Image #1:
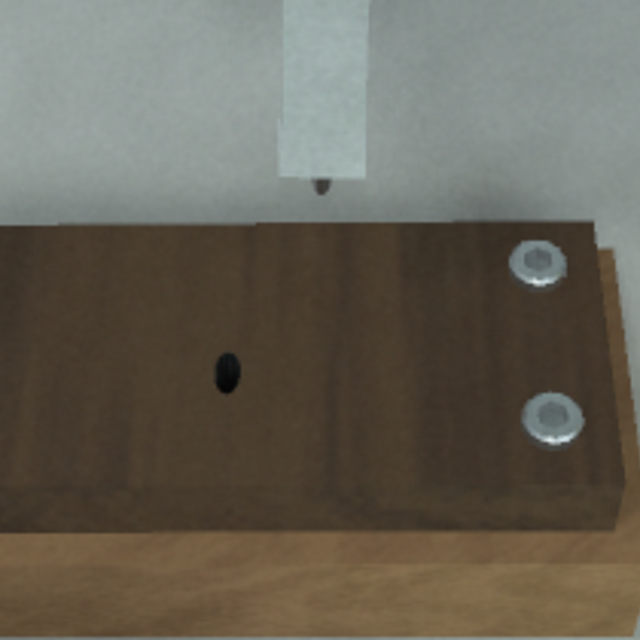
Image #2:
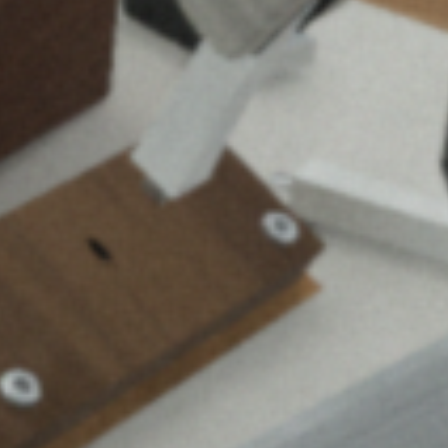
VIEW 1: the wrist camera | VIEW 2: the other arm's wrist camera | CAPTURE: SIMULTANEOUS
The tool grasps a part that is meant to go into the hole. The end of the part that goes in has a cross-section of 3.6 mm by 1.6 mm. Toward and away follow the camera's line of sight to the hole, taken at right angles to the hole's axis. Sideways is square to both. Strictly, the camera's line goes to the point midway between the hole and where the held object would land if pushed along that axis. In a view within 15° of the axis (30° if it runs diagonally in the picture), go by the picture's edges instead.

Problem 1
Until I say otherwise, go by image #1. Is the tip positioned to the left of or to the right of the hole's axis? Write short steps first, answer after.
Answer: Tip at [321, 177], hole at [227, 372]
Gap along the axis ≈ 20.4 mm
Pushed straight in, it lands at [326, 329]
Its miss has a component of 101.4 px right
Scale that way ≈ 11.75 px/mm
Offset = 101.4 / 11.75 = 8.6 mm
Answer: Right
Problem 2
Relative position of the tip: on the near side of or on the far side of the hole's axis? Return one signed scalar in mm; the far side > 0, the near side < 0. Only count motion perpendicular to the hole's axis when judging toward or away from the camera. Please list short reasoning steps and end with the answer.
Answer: Image #1: tip at [321, 177], hole at [227, 372]
Image #2: tip at [152, 194], hole at [99, 250]
Let g be the gap along the axis, d the offset away from image #1's camera, and s the offset to the right in image #1
s ≈ 8.6 mm
In image #1 it looks 13.9 mm out along the axis: 0.55 g + 0.83 d - 0.05 s = 13.9
In image #2 it looks 8.8 mm out along the axis: 0.74 g - 0.16 d - 0.66 s = 8.8
Solving: g = 20.4 mm, d = 3.8 mm
Answer: 3.8
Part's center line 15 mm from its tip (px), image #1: [324, 44]
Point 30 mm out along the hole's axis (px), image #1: [200, 139]
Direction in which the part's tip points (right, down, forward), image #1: [-0.01, 0.60, 0.80]
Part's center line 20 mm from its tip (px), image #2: [225, 73]
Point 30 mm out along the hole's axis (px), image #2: [207, 90]
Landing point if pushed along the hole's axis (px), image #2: [81, 298]
